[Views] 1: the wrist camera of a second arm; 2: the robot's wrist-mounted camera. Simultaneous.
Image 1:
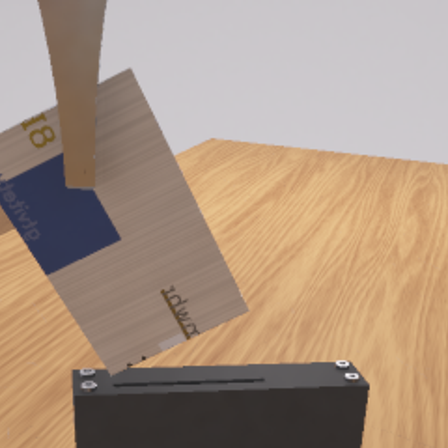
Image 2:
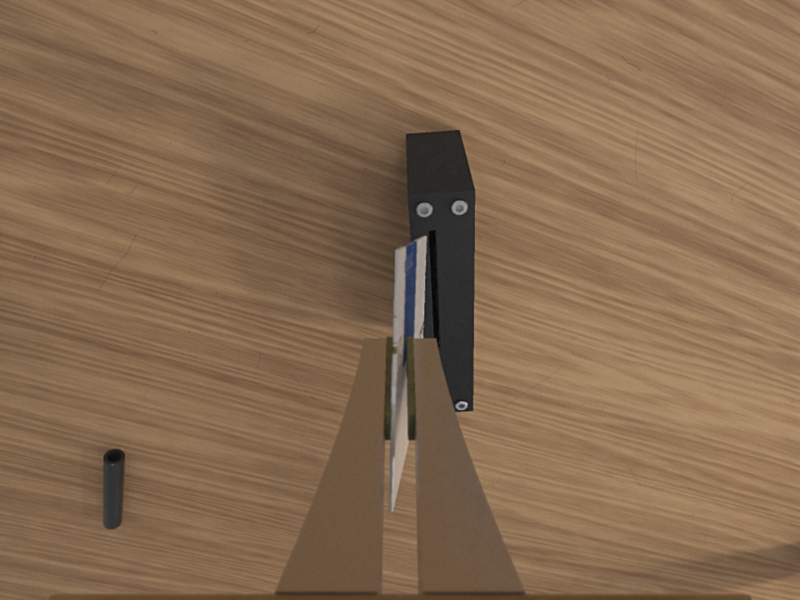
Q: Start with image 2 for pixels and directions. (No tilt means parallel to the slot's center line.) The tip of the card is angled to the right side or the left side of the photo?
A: It is angled to the right side.
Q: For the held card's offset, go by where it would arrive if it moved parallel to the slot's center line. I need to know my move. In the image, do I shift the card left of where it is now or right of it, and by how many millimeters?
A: Right of it, 5 mm
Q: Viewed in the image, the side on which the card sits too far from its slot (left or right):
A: Left
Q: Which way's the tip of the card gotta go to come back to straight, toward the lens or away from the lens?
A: Toward
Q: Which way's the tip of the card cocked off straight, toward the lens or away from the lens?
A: Away
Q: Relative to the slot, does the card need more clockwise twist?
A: No.
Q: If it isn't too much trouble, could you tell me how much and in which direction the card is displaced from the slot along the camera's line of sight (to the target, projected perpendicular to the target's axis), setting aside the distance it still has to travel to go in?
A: 5 mm toward the camera
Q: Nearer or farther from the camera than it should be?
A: nearer
